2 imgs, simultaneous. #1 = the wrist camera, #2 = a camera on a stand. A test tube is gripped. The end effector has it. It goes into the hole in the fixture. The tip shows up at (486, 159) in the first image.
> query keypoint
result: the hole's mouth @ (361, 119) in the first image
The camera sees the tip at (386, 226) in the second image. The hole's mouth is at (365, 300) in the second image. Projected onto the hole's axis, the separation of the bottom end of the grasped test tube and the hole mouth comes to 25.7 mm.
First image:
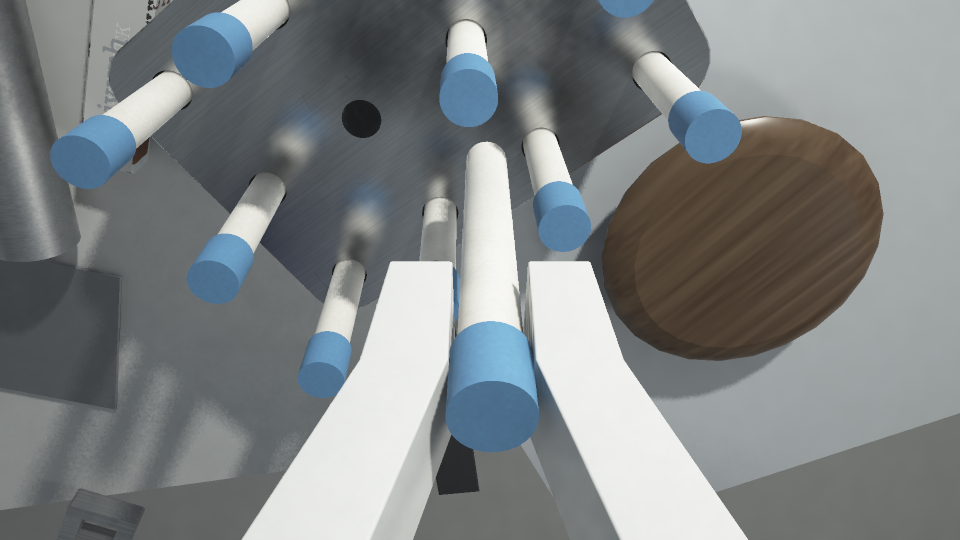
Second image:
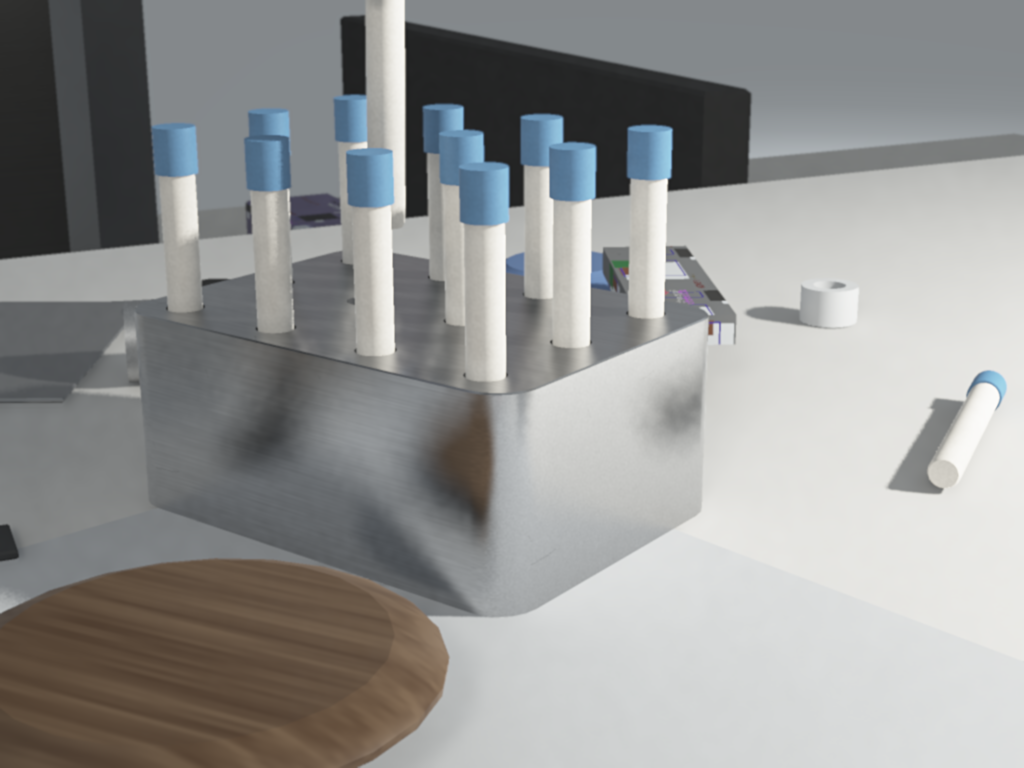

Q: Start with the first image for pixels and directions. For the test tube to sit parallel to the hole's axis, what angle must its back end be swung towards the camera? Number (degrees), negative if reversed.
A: -1.2
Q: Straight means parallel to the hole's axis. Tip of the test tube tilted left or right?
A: Right
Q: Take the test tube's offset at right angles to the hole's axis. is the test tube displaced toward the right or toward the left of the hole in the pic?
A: toward the right
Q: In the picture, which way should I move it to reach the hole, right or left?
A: left
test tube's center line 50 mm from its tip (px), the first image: (488, 271)
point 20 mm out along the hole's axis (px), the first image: (350, 147)
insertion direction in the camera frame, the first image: [-0.03, -0.51, 0.86]
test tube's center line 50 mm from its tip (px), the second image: (384, 10)
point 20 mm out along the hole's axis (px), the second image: (363, 224)
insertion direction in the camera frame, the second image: [0.00, 0.95, 0.30]
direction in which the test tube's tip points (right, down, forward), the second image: [-0.01, 0.96, 0.27]
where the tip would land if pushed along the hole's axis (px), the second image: (389, 331)
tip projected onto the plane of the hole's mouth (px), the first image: (482, 121)
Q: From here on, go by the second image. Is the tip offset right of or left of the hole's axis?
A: right
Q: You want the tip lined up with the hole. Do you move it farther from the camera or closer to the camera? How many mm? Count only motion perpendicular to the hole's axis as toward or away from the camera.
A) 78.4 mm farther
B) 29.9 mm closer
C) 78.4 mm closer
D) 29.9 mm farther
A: D
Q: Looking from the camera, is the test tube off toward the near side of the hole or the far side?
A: Near side
